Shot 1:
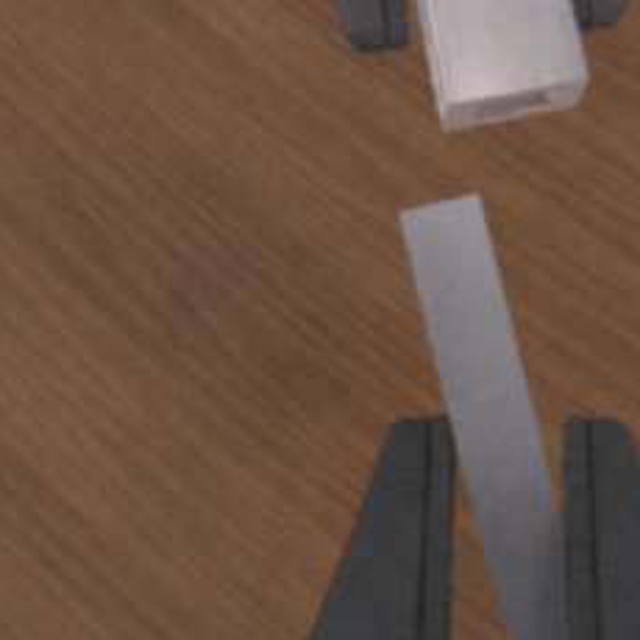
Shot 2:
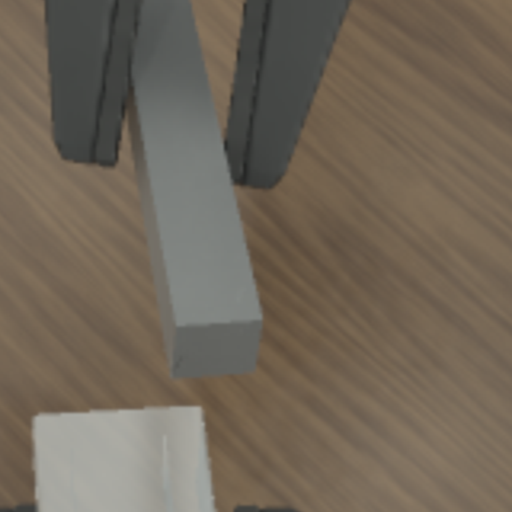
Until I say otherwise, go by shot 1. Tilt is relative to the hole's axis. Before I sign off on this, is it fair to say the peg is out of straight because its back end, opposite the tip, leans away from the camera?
Yes
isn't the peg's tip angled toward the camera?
yes
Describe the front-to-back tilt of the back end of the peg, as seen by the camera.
Leaning away from the camera
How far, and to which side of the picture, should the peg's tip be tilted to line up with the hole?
2° to the right
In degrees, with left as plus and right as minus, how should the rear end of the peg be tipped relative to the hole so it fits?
+2°
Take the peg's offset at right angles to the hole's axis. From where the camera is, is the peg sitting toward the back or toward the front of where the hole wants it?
front
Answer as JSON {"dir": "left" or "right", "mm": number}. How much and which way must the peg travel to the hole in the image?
{"dir": "right", "mm": 8.9}
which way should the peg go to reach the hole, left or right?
right
